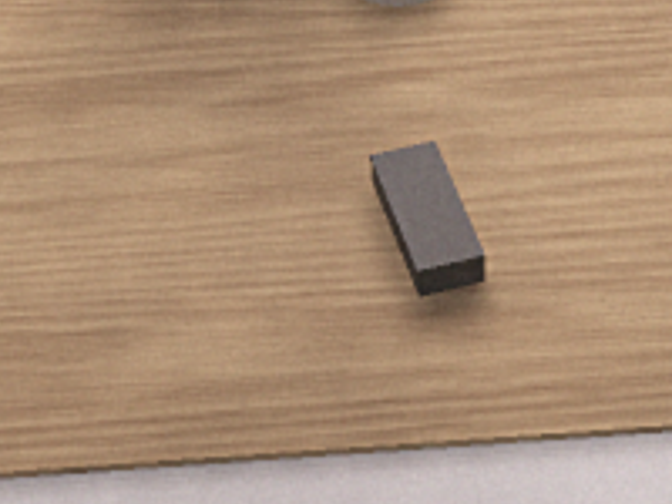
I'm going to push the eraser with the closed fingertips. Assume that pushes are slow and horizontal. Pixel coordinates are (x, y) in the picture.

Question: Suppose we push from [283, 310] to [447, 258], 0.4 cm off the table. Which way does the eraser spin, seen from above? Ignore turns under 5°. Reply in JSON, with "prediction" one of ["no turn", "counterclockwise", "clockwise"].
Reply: {"prediction": "counterclockwise"}
